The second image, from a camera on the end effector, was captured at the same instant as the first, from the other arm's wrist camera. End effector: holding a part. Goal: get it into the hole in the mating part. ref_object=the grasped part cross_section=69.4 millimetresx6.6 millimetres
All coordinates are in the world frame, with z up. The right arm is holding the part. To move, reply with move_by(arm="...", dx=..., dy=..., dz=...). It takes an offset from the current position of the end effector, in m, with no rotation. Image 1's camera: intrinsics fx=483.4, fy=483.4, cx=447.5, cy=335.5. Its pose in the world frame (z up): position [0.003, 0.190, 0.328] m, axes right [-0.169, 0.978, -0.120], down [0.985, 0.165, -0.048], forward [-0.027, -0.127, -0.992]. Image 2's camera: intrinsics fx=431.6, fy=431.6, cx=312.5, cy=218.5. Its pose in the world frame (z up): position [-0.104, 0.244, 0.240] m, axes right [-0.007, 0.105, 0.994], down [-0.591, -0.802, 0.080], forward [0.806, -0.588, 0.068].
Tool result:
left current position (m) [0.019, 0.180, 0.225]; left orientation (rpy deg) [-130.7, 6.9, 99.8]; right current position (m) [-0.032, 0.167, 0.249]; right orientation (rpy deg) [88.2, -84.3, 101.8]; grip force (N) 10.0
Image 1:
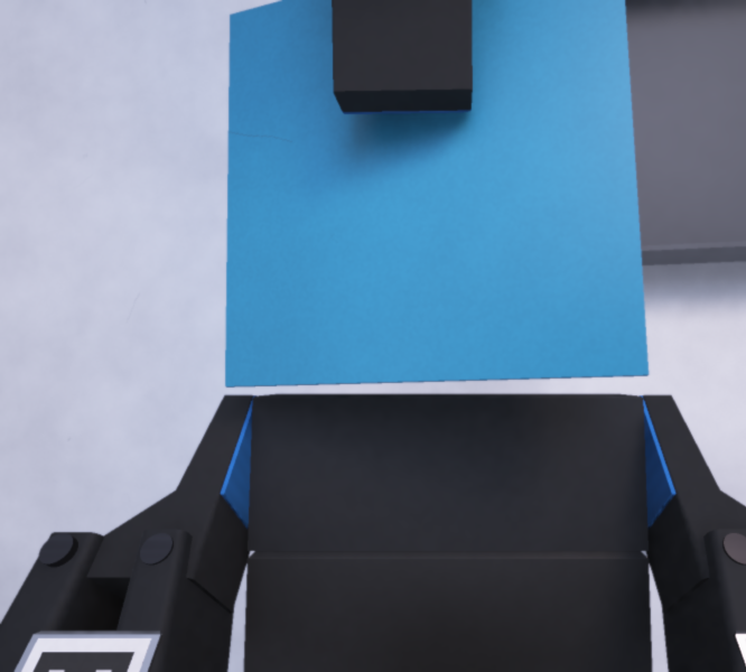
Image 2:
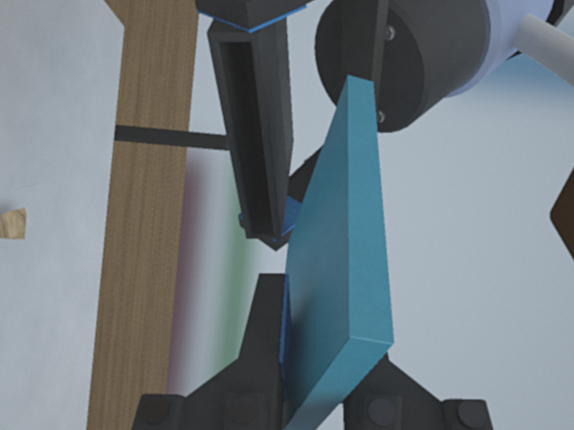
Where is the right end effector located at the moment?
[-0.032, 0.167, 0.249]

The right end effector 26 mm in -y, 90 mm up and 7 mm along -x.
move_by(arm="right", dx=-0.007, dy=-0.026, dz=0.090)

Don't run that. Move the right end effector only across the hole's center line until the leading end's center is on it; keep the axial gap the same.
move_by(arm="right", dx=0.000, dy=0.002, dz=-0.022)

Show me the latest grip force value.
10.0 N
